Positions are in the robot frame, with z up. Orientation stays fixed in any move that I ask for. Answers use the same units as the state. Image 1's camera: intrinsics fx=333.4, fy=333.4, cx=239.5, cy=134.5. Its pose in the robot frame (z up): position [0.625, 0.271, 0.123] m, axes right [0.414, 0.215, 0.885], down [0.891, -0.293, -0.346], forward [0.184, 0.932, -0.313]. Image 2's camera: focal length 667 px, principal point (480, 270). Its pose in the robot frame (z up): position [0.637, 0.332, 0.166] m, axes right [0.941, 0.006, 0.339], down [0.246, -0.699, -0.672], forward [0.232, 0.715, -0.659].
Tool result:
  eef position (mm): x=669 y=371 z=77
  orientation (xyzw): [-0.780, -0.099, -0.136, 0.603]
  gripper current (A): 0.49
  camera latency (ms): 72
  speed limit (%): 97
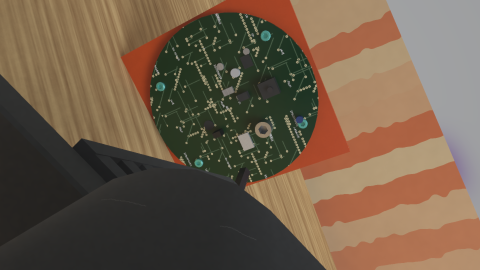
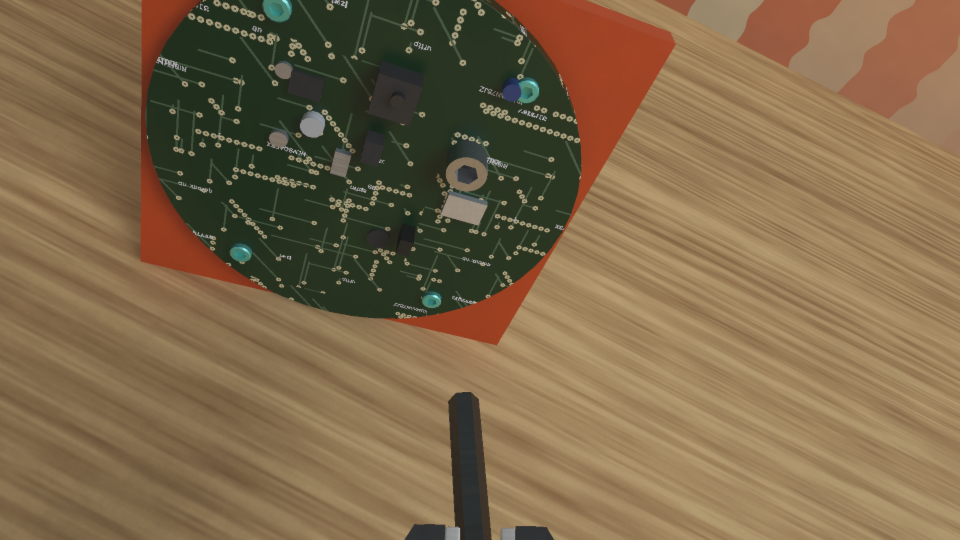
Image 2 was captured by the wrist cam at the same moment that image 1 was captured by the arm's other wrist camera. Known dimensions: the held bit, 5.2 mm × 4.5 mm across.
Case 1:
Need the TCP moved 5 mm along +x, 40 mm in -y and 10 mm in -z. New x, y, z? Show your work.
Now at x=669 y=371 z=77
Move by x=5 y=-40 z=-10
x: 669 + 5 = 674
y: 371 - 40 = 331
z: 77 - 10 = 67
Answer: x=674 y=331 z=67
